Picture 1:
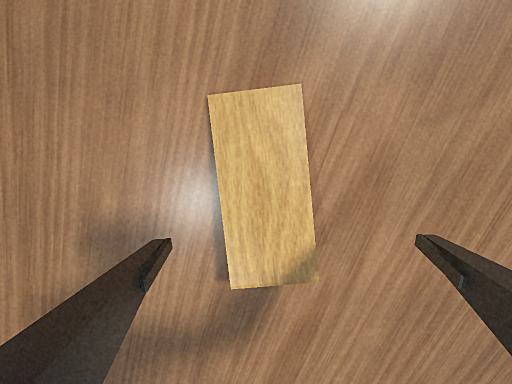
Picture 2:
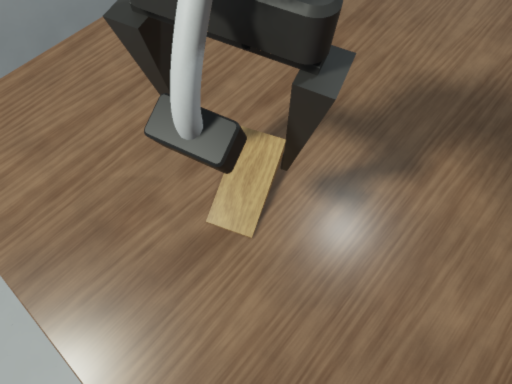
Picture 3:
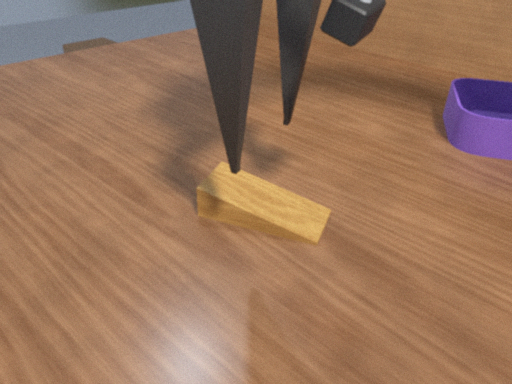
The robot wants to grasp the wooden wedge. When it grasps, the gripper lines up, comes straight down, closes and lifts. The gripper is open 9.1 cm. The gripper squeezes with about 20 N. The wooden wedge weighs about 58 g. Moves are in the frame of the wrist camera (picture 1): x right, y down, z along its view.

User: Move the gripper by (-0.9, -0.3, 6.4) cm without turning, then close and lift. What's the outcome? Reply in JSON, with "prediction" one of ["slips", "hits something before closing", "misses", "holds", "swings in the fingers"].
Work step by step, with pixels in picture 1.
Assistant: Open fingertips: (189, 219) and (339, 216)
Their height above the table: 1.4 cm
Way in: clear.
The fingers overlap it by 0.8 cm from their tips.
Width at the pads: 5.2 cm
Once gripped, the pads press on it about 5° from head-on.
Weight: about 58 g
Center of mass: (267, 211), 0.3 cm horizontally from the middle of where it's gripped
The pads can hold that.
Answer: {"prediction": "holds"}
